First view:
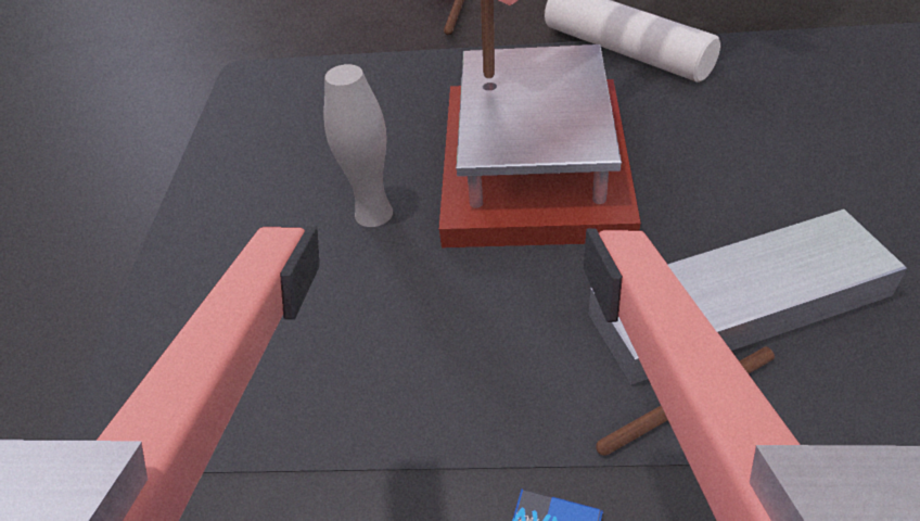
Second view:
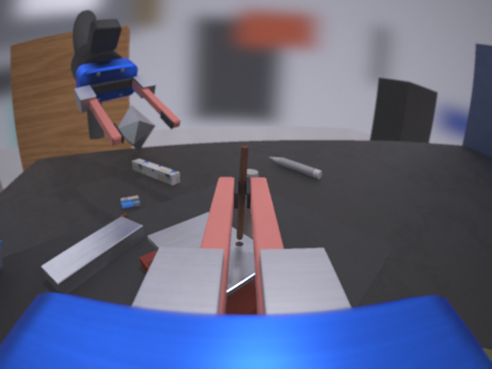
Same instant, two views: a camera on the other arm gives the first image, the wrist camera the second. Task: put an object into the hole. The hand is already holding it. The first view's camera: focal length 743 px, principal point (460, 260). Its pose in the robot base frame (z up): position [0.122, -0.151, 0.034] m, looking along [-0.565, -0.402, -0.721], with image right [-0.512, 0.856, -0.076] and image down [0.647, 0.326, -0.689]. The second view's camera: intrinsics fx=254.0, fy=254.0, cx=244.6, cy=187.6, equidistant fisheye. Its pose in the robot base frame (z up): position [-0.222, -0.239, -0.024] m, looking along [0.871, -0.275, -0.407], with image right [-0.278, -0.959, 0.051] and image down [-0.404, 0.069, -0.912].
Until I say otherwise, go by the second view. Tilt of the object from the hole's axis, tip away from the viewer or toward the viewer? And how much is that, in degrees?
2° away

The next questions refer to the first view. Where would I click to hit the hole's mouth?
(489, 86)

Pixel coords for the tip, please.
(489, 77)

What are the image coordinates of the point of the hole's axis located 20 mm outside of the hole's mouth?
(487, 39)

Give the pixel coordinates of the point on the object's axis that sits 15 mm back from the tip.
(488, 42)

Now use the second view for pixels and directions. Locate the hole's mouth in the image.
(239, 243)

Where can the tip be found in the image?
(239, 239)

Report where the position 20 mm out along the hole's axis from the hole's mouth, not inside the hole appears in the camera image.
(240, 218)

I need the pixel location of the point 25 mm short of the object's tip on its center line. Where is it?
(241, 207)

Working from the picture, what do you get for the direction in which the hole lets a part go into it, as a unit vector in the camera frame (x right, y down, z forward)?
[-0.05, 0.91, 0.41]

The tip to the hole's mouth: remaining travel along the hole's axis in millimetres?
3.8 mm

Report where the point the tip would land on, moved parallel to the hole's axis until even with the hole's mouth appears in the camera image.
(239, 243)

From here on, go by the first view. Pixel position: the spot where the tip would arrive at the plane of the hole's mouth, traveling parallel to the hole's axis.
(489, 86)

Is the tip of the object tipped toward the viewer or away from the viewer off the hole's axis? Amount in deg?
2° toward

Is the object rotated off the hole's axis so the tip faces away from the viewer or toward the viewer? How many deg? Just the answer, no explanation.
2° toward
